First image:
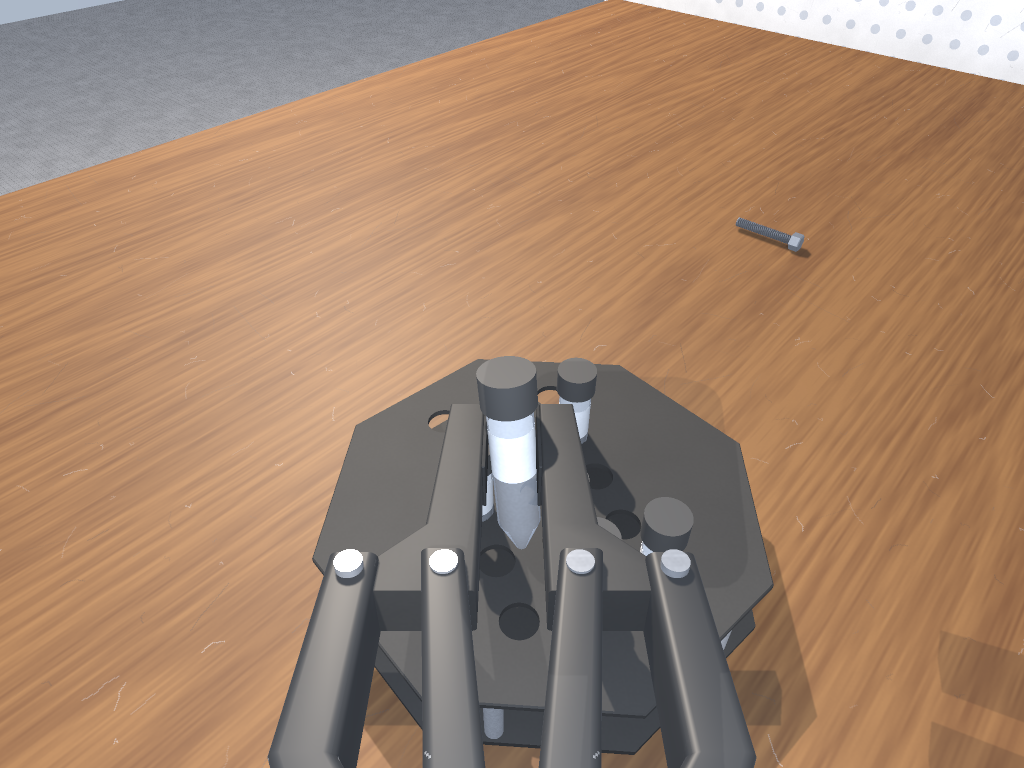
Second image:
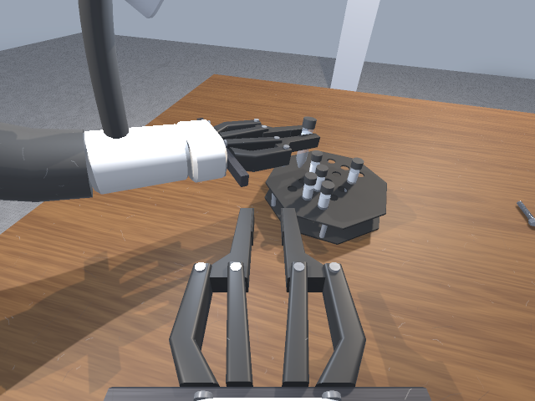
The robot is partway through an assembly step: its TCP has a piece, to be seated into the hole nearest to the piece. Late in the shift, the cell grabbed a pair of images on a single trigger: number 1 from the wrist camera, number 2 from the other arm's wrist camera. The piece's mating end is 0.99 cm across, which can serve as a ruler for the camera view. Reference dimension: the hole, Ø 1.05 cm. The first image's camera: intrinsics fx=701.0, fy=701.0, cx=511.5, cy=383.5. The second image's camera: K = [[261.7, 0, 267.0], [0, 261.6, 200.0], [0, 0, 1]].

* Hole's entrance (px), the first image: (519, 621)
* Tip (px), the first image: (521, 545)
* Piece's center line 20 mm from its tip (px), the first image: (515, 481)
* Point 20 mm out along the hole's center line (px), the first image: (519, 577)
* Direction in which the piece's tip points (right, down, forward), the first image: [0.07, 0.83, 0.55]
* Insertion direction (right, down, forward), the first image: [0.00, 0.75, 0.67]
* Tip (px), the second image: (299, 167)
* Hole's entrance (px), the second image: (292, 188)
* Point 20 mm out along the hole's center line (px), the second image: (294, 173)
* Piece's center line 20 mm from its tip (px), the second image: (303, 148)
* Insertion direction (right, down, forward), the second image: [-0.04, 0.75, 0.67]
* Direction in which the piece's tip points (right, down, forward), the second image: [-0.13, 0.82, 0.56]
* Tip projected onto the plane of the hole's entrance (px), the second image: (296, 187)
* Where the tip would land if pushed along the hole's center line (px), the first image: (520, 604)
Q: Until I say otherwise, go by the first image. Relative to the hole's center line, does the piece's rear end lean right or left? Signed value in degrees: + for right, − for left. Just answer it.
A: -4
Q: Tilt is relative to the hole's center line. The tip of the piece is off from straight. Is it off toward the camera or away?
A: toward
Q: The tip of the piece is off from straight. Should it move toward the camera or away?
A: away
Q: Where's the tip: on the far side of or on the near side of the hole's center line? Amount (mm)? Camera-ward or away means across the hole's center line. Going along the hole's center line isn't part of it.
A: Far side, 5 mm
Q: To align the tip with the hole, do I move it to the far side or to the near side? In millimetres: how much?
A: Near side, 5 mm
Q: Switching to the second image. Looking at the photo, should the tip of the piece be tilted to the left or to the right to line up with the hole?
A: To the right.
